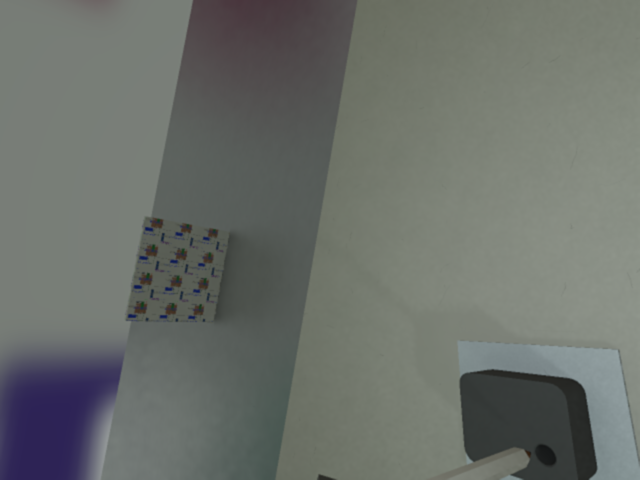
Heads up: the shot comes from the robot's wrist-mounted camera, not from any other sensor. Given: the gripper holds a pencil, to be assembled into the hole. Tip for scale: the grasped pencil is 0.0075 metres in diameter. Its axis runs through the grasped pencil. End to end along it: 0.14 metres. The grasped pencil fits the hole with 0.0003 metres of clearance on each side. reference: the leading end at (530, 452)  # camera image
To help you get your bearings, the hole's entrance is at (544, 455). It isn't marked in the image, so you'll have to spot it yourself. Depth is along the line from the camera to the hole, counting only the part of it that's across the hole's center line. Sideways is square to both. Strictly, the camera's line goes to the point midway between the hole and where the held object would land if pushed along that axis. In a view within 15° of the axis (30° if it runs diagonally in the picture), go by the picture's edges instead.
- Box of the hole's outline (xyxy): [534, 444, 555, 465]
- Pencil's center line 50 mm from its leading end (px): (472, 477)
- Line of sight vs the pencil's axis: 25.6 degrees
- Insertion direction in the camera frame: [0.78, 0.16, 0.60]
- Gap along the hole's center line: 7 mm
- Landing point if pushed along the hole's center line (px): (536, 449)
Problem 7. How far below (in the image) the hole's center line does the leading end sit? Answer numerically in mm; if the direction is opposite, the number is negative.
-3
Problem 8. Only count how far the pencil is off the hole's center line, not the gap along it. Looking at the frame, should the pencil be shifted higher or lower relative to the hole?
Lower
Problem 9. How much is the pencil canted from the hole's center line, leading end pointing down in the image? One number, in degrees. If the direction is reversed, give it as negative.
1.9
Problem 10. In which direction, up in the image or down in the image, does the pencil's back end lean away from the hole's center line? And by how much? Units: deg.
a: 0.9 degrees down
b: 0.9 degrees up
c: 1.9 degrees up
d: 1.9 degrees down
c
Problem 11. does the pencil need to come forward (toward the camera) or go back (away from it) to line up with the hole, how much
forward, 2 mm
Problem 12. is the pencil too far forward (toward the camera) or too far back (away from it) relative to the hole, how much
too far back, 2 mm
